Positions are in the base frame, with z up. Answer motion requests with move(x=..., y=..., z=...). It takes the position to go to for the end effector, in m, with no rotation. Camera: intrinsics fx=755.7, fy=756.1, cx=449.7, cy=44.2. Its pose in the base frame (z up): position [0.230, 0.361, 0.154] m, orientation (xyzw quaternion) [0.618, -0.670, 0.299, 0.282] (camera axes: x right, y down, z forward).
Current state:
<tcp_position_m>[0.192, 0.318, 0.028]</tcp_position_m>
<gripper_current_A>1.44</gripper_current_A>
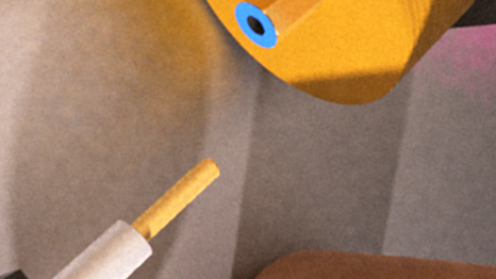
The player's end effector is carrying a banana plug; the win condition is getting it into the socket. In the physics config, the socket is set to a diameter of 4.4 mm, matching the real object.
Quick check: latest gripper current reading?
1.44 A
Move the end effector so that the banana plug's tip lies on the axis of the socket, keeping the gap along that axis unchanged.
move(x=0.206, y=0.327, z=0.033)
